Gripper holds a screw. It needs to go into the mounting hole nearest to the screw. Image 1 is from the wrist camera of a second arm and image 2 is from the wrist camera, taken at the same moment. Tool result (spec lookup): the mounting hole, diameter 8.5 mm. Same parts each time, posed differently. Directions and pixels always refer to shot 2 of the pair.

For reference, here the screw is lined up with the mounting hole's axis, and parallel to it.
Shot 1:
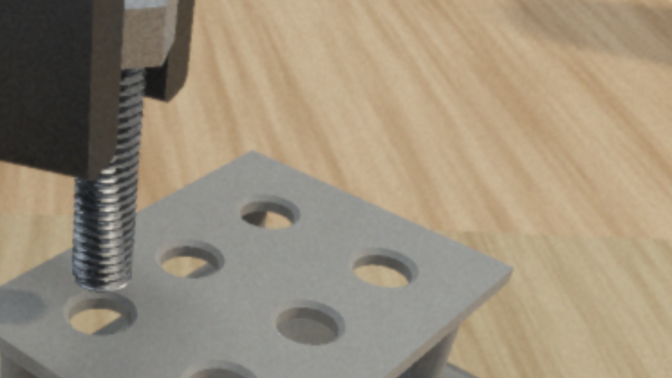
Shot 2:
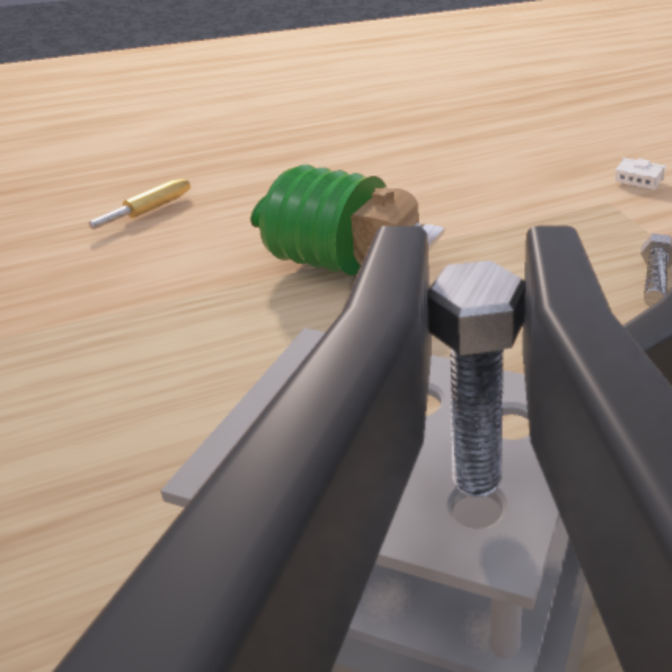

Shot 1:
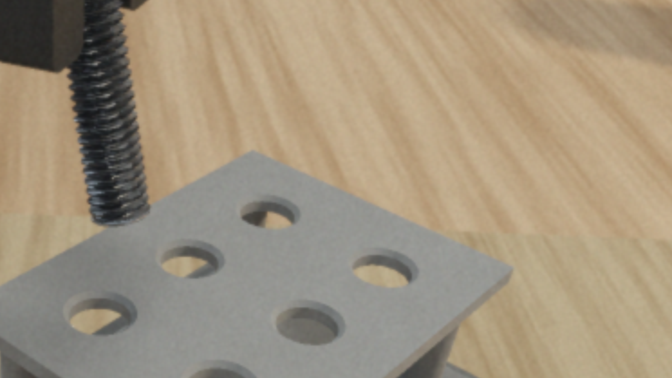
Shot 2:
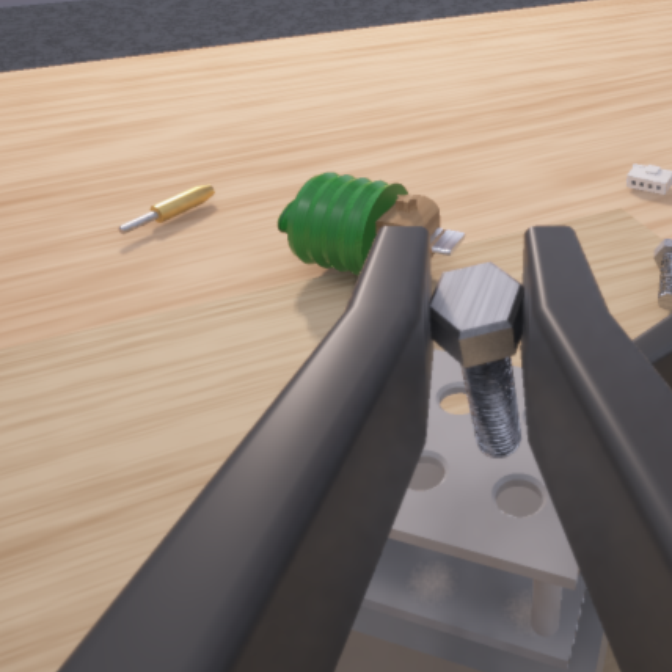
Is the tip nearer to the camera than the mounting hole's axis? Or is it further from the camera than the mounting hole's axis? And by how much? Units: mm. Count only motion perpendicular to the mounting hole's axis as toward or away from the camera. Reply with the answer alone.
0.4 mm further

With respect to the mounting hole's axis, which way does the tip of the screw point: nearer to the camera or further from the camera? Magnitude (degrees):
15 degrees further
